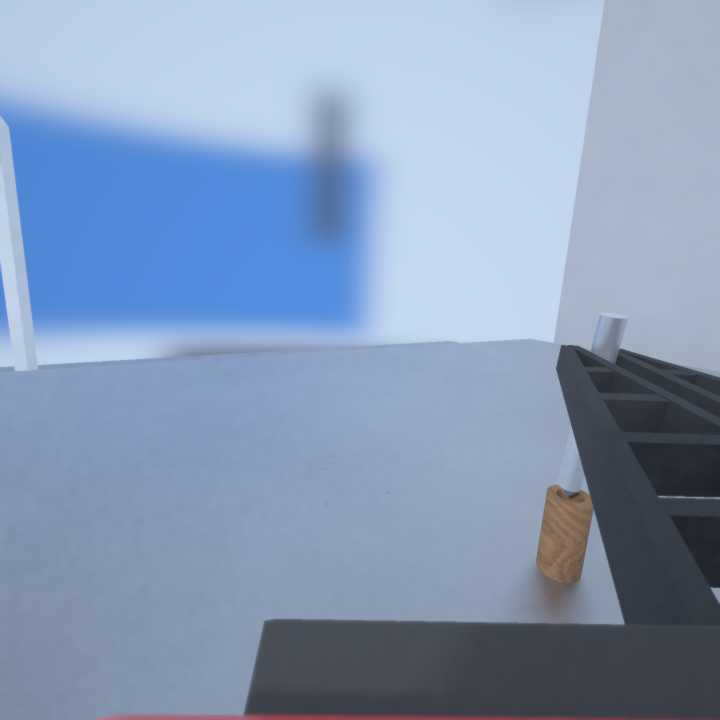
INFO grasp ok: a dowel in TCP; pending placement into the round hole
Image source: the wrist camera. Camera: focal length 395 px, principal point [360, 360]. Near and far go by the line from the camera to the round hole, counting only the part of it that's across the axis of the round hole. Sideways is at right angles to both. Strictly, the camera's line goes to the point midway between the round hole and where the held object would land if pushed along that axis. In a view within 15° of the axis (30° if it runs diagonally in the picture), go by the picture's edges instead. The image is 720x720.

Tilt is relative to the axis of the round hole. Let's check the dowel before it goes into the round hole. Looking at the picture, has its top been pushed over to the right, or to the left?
Right
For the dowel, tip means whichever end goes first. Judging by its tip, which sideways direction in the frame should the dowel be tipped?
Right
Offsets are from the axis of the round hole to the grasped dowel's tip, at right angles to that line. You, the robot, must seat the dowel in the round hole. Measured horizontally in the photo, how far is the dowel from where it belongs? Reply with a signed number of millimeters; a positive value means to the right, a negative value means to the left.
-1.0 mm
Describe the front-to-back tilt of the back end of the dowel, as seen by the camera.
Leaning toward the camera
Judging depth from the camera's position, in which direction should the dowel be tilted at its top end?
Away from the camera's position
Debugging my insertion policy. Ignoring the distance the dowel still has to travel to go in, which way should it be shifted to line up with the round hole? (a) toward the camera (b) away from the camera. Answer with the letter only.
b
